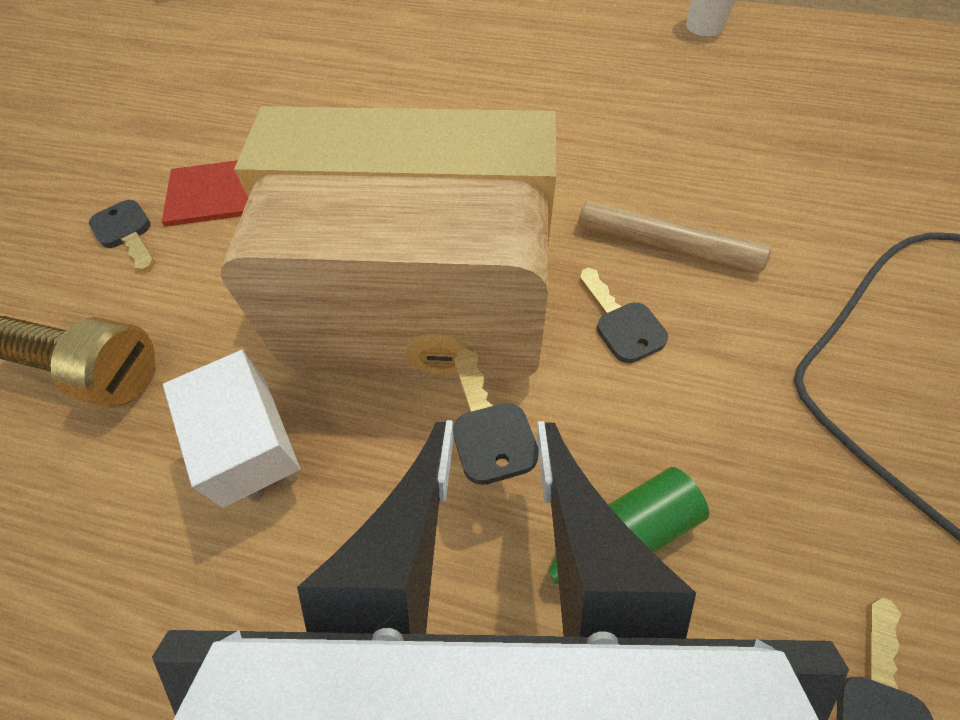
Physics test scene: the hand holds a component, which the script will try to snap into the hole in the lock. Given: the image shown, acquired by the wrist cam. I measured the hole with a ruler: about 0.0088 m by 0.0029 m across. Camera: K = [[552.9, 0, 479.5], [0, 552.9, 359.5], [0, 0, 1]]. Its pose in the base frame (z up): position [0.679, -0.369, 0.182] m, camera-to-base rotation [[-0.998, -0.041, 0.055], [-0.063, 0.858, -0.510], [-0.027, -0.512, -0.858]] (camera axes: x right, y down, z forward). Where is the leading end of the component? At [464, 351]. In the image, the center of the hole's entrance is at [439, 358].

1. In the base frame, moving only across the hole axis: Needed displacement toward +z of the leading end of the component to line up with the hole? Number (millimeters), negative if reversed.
-7.6
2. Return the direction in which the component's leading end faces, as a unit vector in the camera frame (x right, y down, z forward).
[-0.28, -0.78, 0.56]
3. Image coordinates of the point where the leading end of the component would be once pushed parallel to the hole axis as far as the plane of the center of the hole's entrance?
[464, 347]
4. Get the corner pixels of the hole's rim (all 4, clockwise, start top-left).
[426, 355], [451, 356], [452, 361], [427, 360]
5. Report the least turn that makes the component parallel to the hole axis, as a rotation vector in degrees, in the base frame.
[-4, 0, -20]
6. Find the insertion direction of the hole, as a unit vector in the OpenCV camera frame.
[0.06, -0.86, 0.51]
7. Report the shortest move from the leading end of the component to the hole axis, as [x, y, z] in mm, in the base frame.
[9.1, 0.0, -7.6]
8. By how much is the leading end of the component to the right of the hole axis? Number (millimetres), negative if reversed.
8.1
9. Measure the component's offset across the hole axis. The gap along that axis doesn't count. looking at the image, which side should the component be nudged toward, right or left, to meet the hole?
left
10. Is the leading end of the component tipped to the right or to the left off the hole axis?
left
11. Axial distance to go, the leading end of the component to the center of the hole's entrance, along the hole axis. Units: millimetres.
1.6 mm
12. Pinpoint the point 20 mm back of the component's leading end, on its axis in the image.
[481, 401]
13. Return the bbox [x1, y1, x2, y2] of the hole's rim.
[426, 355, 452, 361]
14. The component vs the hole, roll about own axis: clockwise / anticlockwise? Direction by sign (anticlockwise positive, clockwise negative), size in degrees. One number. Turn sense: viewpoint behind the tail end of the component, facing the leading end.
-1
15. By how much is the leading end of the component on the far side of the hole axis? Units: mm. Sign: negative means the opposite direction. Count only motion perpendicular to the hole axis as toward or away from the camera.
-8.6
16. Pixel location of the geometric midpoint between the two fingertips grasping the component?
[495, 430]
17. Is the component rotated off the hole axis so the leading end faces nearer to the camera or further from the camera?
further
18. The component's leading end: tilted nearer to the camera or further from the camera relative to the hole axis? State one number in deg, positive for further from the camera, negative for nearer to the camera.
7
